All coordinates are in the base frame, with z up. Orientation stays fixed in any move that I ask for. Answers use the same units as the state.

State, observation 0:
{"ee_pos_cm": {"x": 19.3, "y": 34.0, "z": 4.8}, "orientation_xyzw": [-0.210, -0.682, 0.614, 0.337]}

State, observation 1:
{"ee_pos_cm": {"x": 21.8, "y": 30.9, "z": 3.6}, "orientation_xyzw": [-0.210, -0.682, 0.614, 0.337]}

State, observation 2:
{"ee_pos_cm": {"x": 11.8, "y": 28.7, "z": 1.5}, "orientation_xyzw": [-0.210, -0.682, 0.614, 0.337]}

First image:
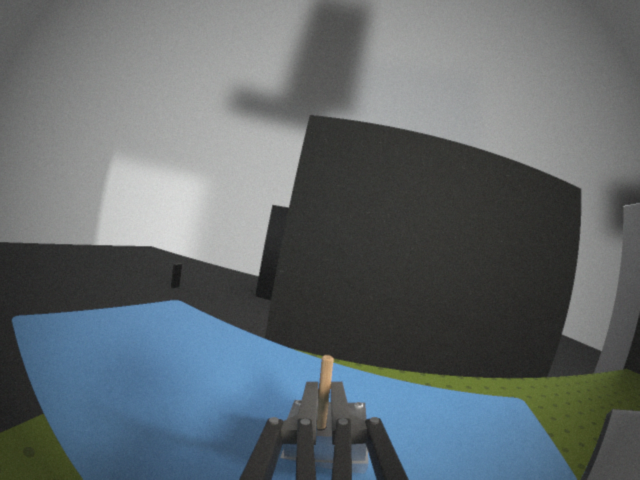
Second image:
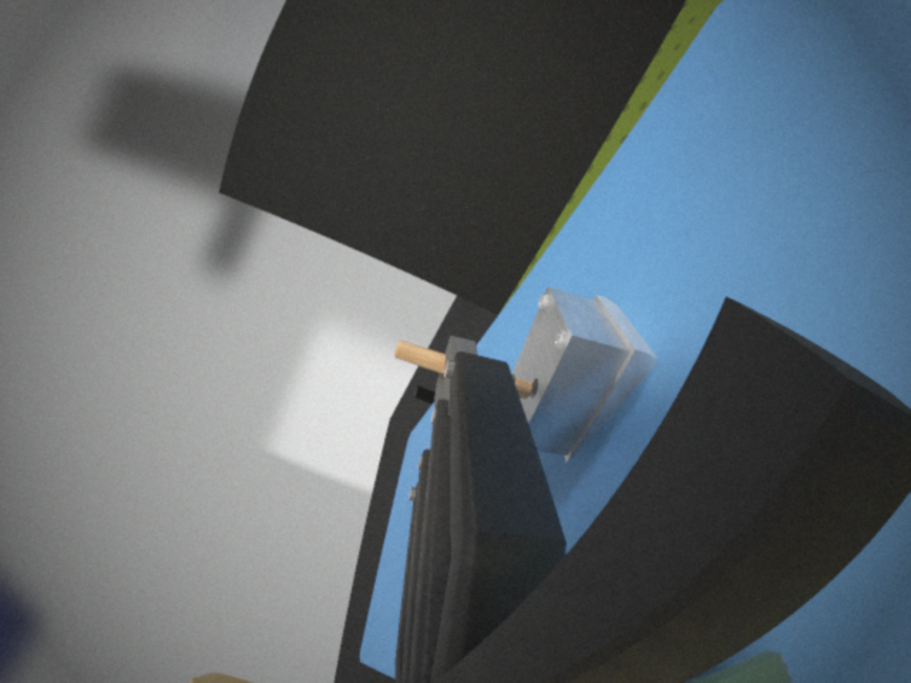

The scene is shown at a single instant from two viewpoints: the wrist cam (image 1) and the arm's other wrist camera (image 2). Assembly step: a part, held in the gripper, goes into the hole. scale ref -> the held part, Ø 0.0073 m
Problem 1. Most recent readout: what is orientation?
[-0.210, -0.682, 0.614, 0.337]
